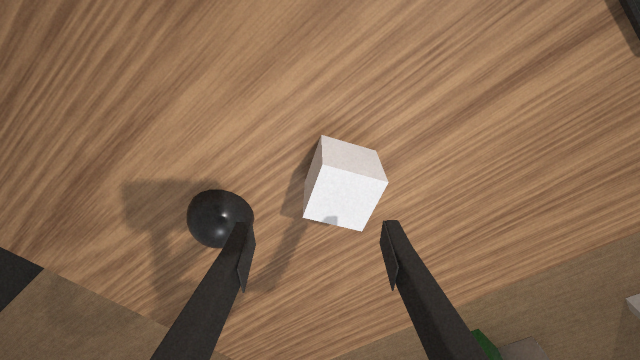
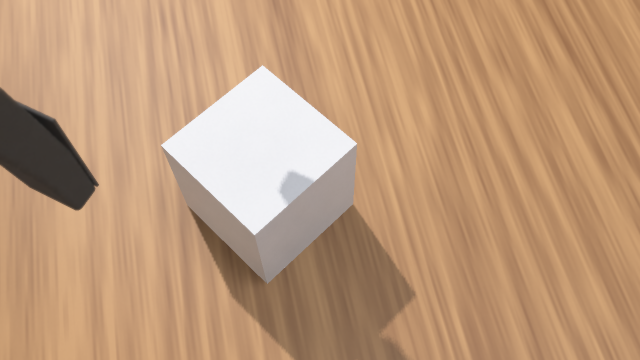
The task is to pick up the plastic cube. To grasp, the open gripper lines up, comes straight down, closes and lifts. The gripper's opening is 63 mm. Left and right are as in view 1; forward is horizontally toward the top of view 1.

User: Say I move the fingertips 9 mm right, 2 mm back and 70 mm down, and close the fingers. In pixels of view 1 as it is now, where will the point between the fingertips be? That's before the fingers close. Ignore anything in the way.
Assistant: (330, 165)

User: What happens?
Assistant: A finger hits the plastic cube on the way in.

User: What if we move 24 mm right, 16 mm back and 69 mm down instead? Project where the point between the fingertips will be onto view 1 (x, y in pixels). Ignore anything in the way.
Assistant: (349, 182)

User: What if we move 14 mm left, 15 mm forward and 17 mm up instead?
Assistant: (282, 234)

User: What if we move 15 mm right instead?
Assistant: (347, 232)

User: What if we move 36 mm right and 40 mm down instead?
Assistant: (375, 186)
